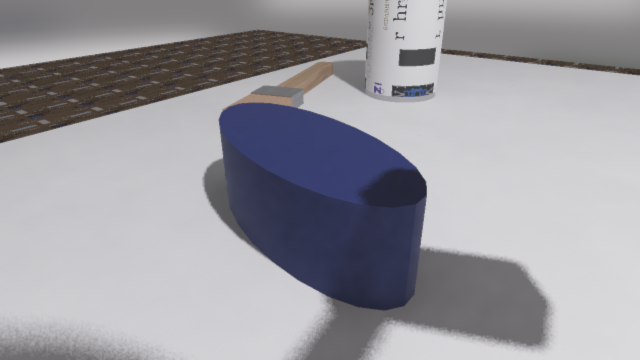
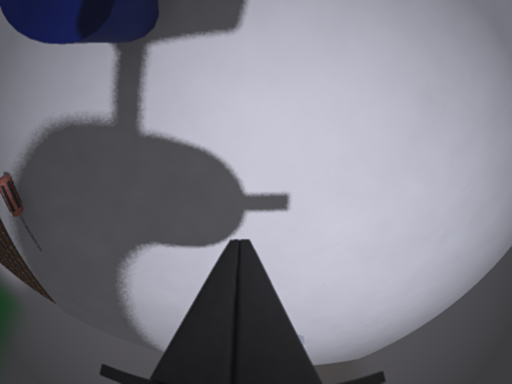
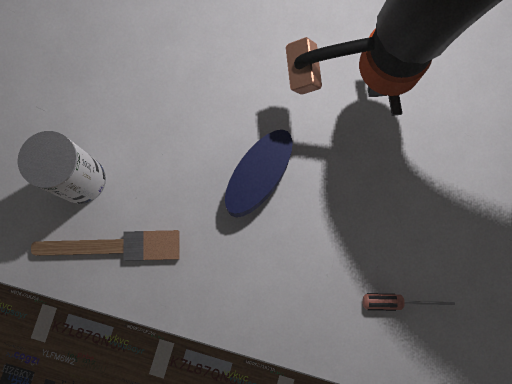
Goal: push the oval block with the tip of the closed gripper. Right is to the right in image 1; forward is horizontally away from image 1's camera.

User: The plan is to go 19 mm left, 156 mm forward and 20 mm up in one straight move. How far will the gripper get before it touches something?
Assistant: All the way
